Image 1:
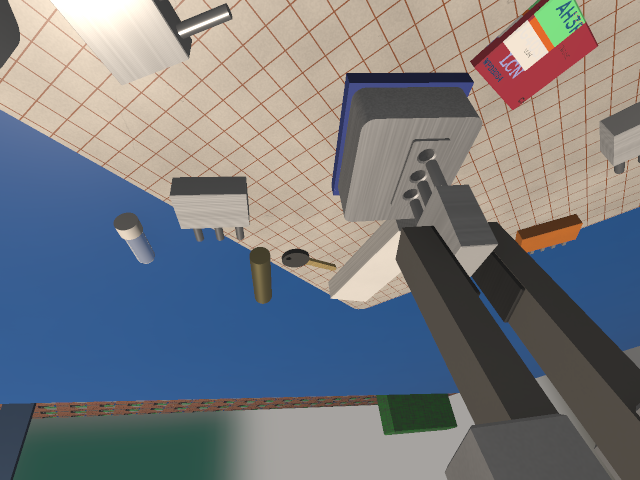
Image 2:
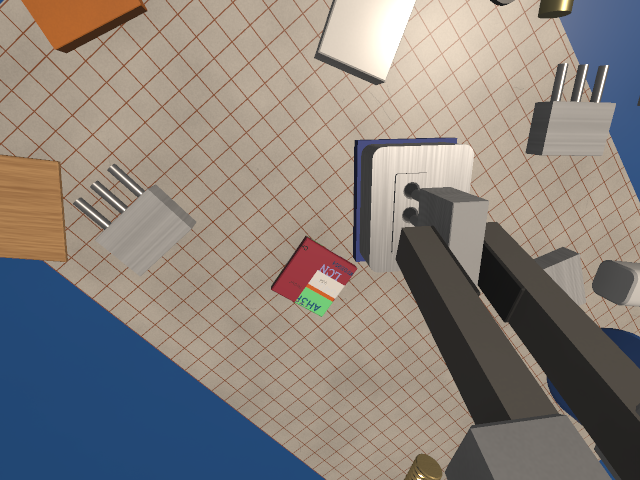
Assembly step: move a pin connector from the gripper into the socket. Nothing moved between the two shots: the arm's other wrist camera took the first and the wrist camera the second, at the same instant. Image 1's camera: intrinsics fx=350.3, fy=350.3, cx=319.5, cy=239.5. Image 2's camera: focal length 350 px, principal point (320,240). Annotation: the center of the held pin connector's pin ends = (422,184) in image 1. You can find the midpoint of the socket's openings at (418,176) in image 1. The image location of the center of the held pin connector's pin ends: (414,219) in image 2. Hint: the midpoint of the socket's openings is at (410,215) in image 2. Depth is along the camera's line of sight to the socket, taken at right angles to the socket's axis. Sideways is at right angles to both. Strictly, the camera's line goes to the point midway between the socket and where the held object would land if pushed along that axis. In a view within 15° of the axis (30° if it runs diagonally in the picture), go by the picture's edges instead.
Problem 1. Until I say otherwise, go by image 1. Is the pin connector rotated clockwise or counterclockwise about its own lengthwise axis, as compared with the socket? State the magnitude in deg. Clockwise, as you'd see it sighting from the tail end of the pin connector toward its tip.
0.0°
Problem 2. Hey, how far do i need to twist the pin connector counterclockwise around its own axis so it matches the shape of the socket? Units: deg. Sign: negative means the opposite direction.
0.0
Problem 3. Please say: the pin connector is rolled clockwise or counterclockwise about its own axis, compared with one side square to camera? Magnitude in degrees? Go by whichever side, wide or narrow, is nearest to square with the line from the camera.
clockwise, 31.1°
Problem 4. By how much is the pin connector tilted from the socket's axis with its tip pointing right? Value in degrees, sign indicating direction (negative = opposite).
0.0
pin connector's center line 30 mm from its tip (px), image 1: (444,239)
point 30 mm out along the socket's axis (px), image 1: (439,229)
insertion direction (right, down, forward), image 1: [-0.12, -0.82, 0.57]
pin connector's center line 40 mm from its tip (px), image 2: (457,248)
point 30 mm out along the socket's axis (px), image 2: (438,233)
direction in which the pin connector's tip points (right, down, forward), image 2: [-0.14, -0.32, 0.94]
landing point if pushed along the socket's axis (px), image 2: (410,216)
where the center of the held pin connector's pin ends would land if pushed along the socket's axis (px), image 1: (418,175)
